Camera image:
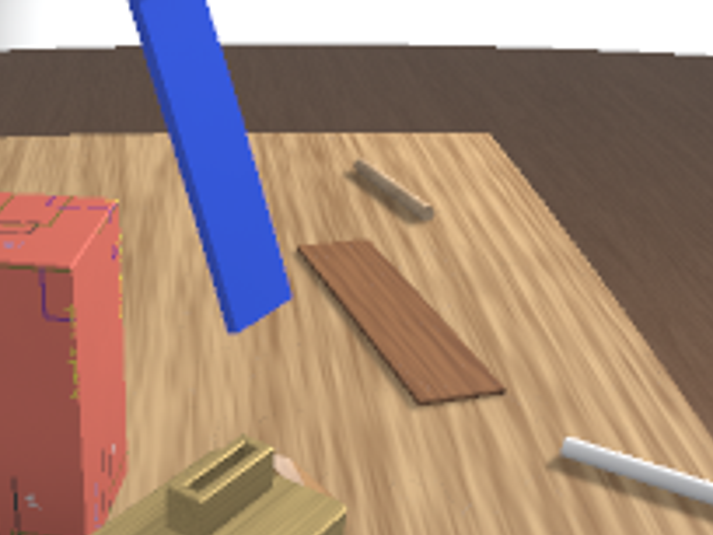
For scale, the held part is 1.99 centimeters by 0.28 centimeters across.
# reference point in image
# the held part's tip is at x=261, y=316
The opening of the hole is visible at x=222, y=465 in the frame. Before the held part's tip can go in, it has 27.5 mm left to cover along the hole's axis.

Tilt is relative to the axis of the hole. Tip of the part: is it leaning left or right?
Right.

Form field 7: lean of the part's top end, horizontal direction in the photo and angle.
Left, 16°

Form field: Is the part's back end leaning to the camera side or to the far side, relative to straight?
The back end leans 11° to the far side.
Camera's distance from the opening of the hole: 24.5 cm
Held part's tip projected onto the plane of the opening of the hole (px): x=257, y=427

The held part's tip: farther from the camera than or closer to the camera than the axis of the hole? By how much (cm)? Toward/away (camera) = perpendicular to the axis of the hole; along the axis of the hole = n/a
1.52 cm farther
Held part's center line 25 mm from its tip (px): x=228, y=201
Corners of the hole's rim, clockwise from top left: x=185, y=485, x=244, y=442, x=257, y=447, x=198, y=490
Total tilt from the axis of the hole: 20°
